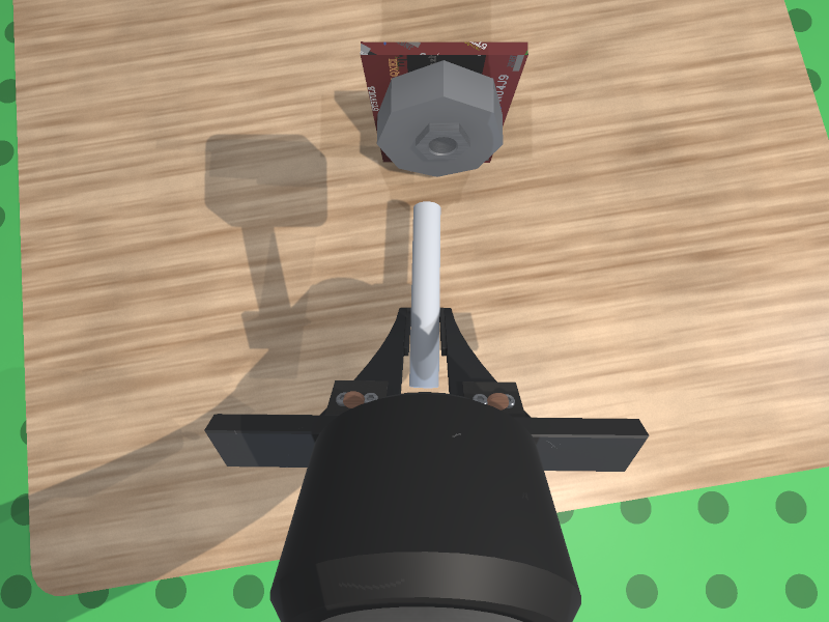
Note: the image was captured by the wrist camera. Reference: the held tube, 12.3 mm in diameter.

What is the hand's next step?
Swing the held tube's rear end 3° away from the viewer, pivoting on its tip. Move the held tube 7 mm to the right and 2 mm toward the viewer. Then push it straight in.
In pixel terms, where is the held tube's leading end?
(427,208)
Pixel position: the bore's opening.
(442,146)
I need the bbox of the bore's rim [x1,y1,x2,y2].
[429, 138, 456, 154]
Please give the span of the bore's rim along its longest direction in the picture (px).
28 px
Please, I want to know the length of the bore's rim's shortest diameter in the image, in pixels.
17 px
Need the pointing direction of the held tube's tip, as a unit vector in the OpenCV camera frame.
[0.02, -0.99, 0.15]
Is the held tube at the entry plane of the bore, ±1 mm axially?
No
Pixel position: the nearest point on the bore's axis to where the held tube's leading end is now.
(442,206)
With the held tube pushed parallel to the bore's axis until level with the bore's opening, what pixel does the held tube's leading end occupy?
(427,149)
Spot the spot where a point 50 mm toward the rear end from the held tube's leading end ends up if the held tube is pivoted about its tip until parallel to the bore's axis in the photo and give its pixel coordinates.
(426,319)
